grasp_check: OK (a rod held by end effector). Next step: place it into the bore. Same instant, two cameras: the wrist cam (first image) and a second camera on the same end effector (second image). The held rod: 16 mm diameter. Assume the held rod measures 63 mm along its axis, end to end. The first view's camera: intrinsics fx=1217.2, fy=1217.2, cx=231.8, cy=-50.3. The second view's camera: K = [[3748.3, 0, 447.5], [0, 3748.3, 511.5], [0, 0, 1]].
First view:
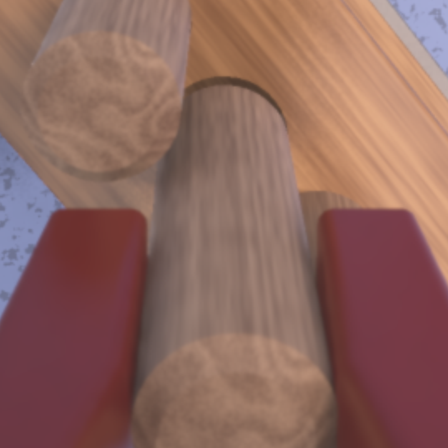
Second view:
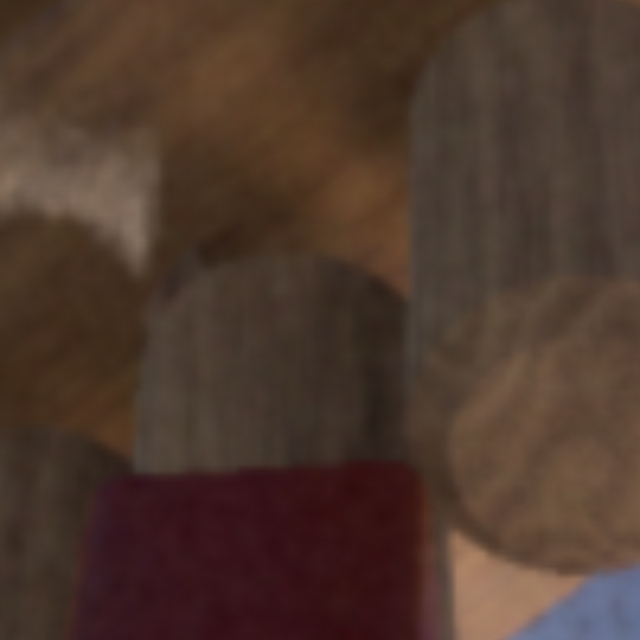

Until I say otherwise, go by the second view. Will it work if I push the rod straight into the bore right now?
Yes. It's lined up and straight, so guide it straight in.

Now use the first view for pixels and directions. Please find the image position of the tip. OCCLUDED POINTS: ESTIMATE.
(223, 141)

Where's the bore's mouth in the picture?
(223, 137)

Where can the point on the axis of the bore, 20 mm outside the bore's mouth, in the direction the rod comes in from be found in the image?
(222, 207)

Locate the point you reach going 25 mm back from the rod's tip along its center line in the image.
(227, 227)

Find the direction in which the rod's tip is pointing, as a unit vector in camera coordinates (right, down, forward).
[-0.02, -0.21, 0.98]

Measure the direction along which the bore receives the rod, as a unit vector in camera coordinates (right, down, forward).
[0.00, -0.24, 0.97]

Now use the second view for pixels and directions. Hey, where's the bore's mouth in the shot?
(291, 347)

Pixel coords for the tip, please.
(291, 362)

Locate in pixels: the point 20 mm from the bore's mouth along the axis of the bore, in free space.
(277, 552)

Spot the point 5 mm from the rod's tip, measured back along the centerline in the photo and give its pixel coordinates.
(291, 412)

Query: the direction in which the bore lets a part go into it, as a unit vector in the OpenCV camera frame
[0.00, -0.54, 0.84]

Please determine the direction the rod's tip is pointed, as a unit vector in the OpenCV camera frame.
[-0.03, -0.56, 0.83]

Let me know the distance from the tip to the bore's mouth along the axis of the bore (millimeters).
1

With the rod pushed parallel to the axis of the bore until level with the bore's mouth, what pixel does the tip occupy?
(292, 348)

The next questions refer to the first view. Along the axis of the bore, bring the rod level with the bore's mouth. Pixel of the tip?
(223, 136)
